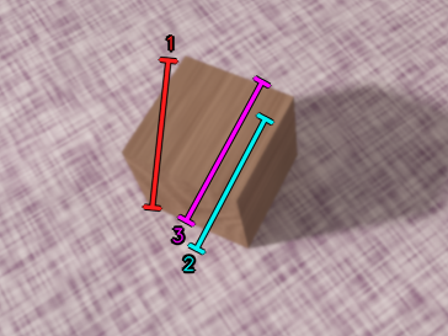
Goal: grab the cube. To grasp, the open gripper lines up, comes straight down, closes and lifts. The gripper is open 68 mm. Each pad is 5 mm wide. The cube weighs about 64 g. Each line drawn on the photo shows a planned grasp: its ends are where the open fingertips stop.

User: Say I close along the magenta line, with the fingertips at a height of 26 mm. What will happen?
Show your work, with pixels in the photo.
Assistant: Open fingertips: (186, 220) and (262, 82)
Way in: clear.
The fingers overlap it by 22 mm from their tips.
Width at the pads: 46 mm
Once gripped, the pads press on it head-on.
Weight: about 64 g
Center of mass: (217, 153), 3 mm horizontally from the middle of where it's gripped
The pads can hold that.
Answer: It's held firmly, and lifts cleanly.
